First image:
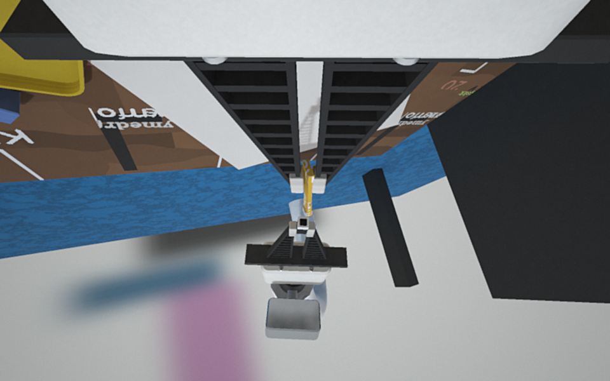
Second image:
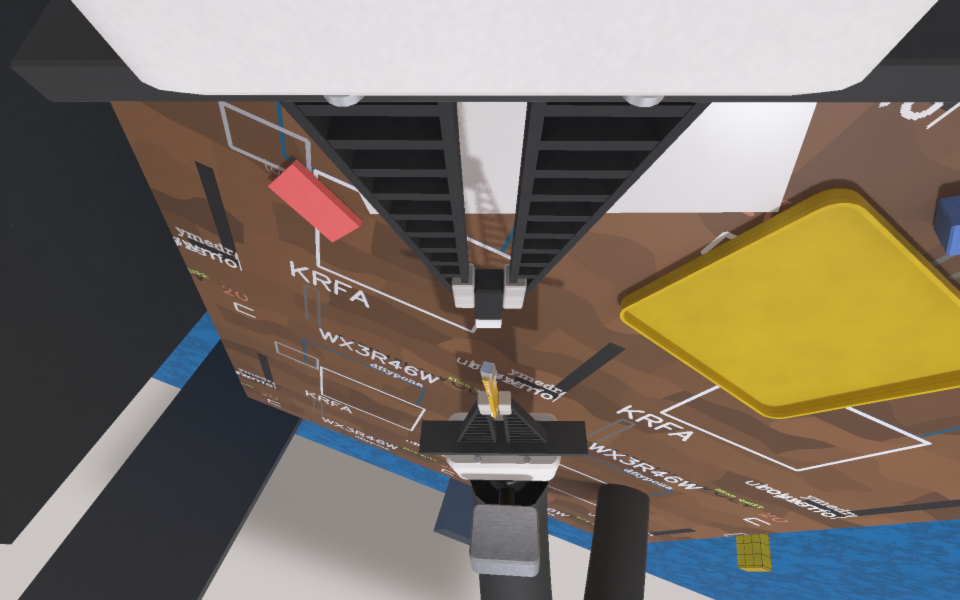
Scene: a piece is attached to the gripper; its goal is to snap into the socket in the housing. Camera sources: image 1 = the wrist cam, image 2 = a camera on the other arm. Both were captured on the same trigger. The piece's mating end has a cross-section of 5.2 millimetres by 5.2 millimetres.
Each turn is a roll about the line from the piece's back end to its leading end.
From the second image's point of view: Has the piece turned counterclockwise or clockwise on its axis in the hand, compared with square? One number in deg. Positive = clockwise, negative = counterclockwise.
19
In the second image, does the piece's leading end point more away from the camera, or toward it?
toward
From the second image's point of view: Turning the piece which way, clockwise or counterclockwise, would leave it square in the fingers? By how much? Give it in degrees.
19 degrees counterclockwise
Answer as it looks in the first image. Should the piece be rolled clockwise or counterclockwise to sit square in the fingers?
clockwise
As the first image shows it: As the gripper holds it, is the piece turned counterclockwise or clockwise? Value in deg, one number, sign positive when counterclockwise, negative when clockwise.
19
